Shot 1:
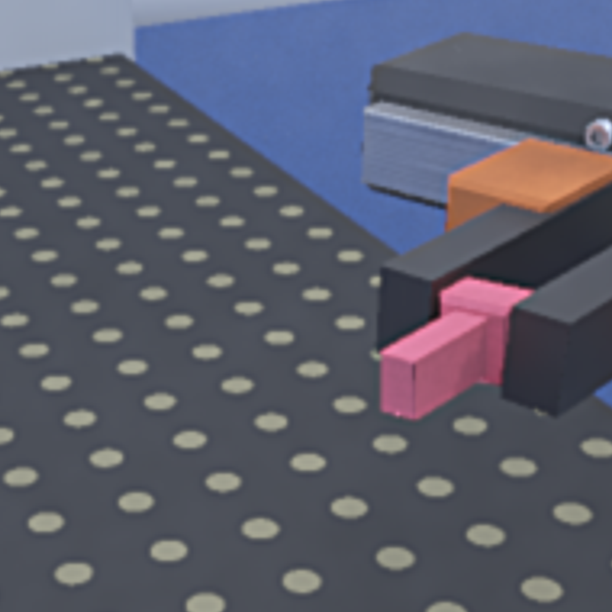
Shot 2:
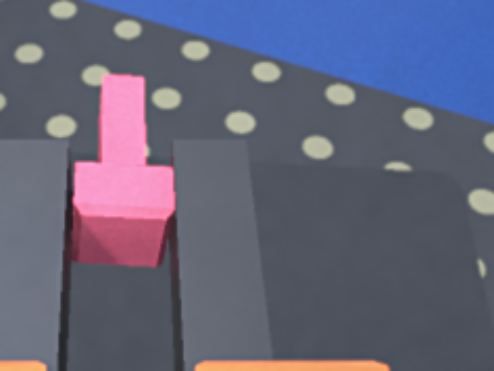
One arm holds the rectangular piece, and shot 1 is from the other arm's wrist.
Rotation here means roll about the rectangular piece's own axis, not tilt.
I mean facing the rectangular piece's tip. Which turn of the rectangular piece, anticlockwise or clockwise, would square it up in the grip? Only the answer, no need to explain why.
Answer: Clockwise
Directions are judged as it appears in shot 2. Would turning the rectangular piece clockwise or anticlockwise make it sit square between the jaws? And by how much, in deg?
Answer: Anticlockwise, 5 degrees
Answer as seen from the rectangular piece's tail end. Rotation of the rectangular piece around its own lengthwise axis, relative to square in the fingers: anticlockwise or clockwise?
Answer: Clockwise
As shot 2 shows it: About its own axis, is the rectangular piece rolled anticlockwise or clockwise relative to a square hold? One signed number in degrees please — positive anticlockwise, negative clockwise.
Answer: -5
